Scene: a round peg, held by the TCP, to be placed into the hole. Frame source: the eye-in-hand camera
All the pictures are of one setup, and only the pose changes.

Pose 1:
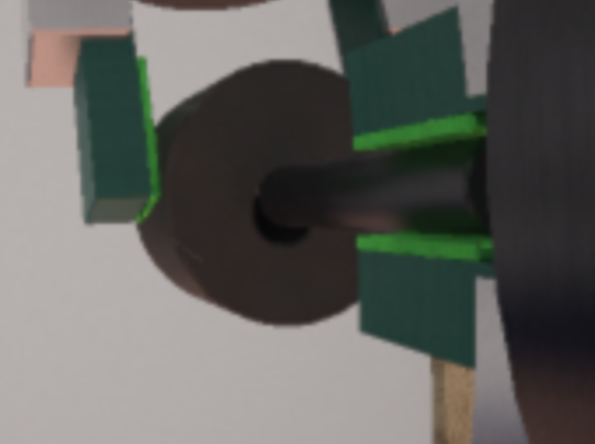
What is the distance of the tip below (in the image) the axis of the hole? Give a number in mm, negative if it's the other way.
-3
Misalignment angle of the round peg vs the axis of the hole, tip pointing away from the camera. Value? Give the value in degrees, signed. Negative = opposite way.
0
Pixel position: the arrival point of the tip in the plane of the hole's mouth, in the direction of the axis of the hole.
(285, 196)

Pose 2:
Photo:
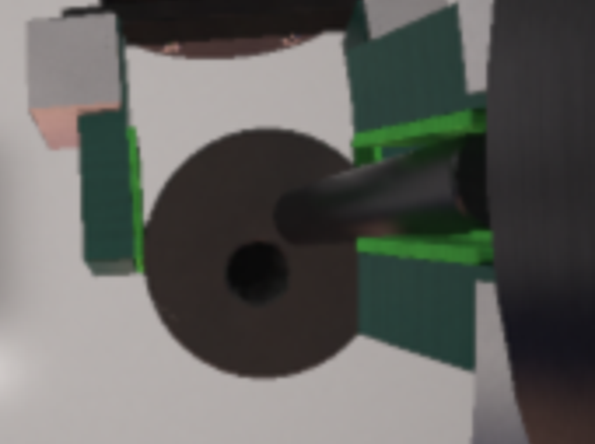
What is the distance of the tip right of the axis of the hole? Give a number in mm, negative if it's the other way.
7
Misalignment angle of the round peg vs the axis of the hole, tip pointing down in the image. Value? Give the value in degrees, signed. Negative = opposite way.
5
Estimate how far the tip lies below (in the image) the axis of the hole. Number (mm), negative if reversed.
-12
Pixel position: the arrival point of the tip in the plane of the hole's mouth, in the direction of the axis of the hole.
(293, 215)

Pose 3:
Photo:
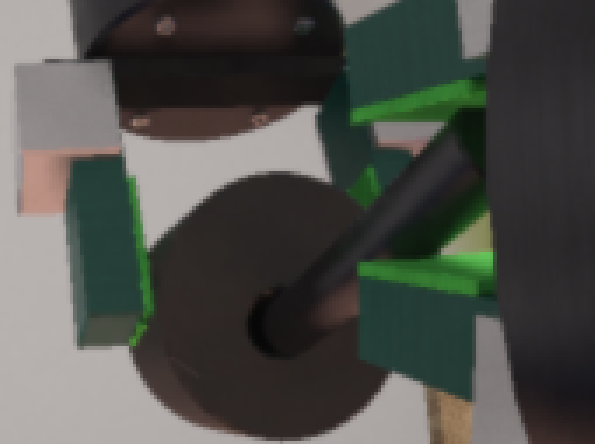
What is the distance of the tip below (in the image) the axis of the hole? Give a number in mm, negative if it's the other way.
1
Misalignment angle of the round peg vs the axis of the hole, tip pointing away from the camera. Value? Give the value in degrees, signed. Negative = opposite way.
-2
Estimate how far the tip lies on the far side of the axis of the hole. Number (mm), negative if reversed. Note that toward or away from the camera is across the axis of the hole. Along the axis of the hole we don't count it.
1
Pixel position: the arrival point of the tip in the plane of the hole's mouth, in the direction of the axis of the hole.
(288, 326)

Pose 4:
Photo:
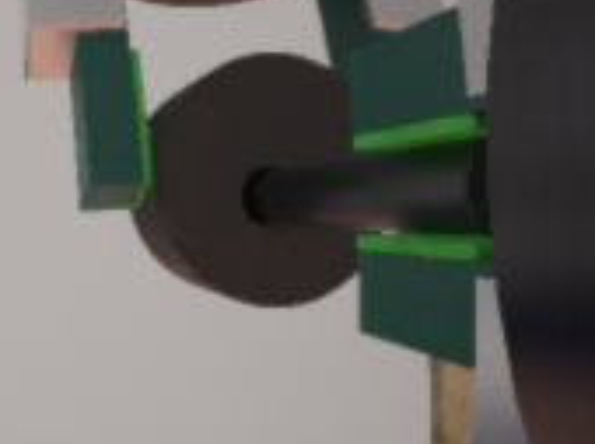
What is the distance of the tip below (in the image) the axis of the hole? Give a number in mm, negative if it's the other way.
0
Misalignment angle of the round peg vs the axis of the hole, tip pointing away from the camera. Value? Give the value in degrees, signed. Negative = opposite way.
0
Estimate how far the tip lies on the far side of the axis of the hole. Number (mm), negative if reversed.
0
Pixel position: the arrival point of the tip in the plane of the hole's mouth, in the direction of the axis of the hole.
(272, 196)

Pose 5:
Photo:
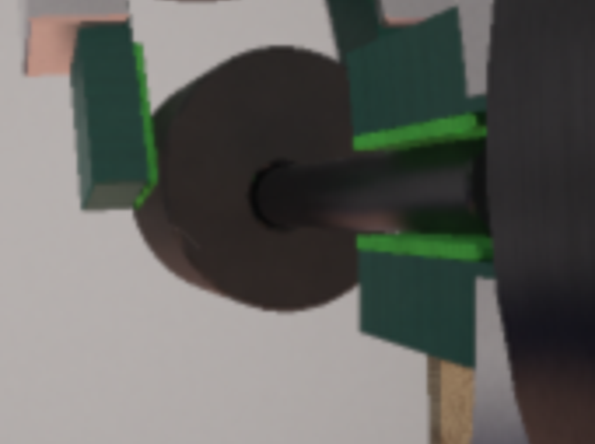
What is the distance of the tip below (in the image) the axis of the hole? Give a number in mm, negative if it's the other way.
0
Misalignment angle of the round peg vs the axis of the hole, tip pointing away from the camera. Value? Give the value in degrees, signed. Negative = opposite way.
0
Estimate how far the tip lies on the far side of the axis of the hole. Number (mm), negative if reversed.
0
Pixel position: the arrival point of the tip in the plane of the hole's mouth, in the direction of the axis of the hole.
(282, 196)

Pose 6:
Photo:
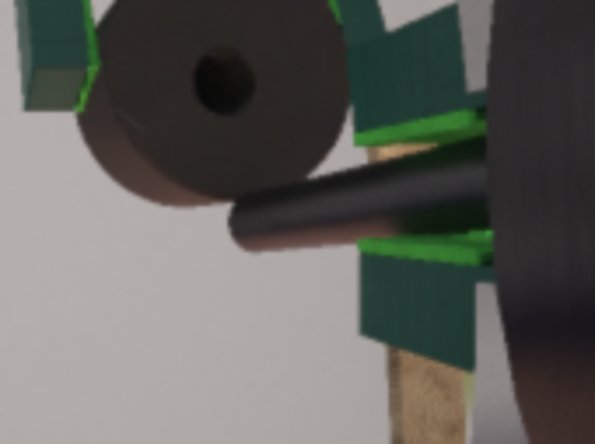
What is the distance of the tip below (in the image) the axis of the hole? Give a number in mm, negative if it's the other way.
28
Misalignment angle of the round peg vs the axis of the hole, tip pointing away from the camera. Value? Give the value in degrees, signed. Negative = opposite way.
-6
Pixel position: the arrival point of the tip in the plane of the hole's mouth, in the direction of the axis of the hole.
(252, 222)

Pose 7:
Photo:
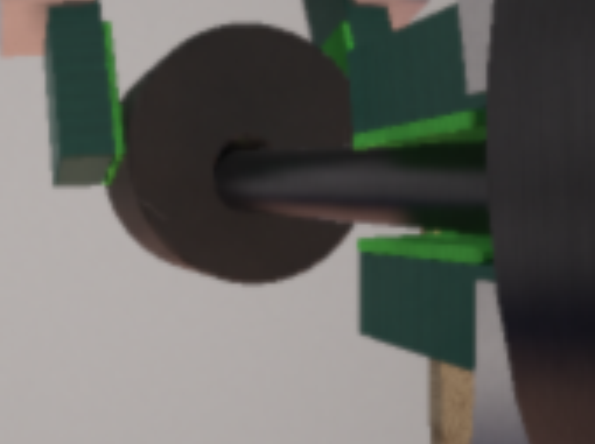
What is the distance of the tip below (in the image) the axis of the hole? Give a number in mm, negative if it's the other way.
2
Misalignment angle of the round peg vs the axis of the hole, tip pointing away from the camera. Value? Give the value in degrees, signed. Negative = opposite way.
-11
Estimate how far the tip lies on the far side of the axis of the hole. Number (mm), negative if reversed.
-4
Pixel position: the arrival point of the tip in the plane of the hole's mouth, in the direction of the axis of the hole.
(230, 182)

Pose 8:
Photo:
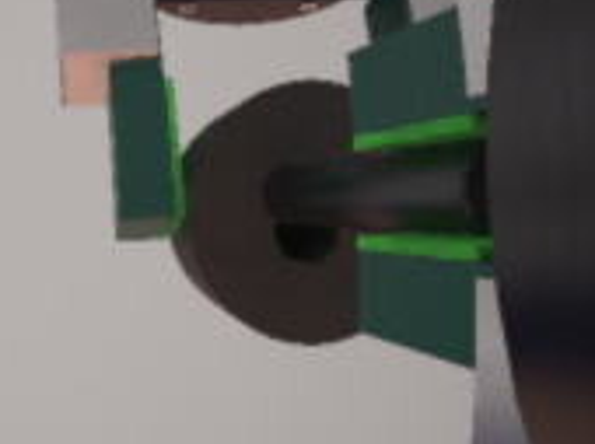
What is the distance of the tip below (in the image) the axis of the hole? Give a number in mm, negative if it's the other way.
-7
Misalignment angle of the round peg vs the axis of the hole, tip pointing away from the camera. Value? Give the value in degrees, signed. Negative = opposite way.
-5
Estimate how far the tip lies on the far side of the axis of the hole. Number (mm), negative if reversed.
-5
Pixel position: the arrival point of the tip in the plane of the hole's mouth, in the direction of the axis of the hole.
(287, 193)
